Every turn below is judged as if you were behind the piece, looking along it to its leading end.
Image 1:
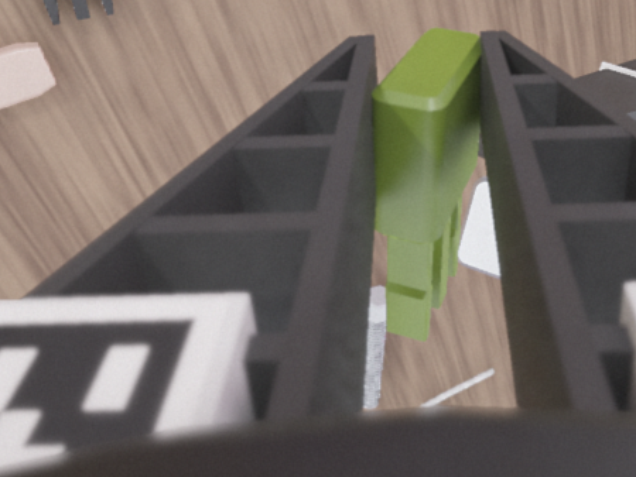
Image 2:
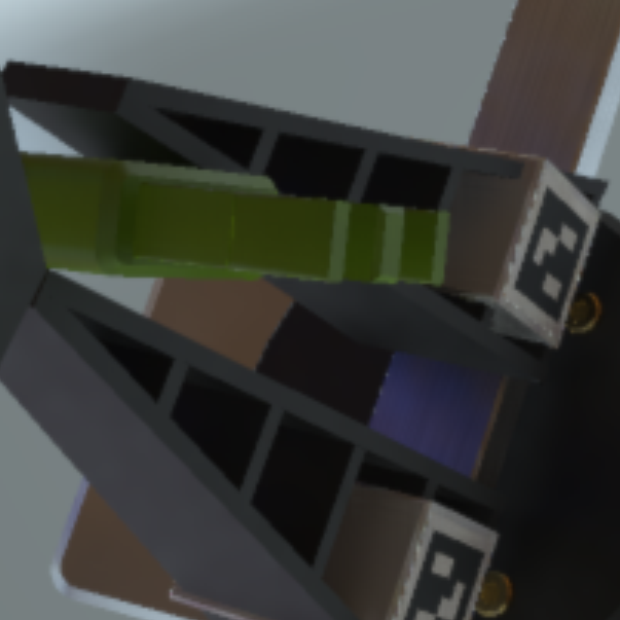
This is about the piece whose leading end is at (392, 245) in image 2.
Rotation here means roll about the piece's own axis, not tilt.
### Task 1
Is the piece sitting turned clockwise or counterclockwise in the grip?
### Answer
clockwise
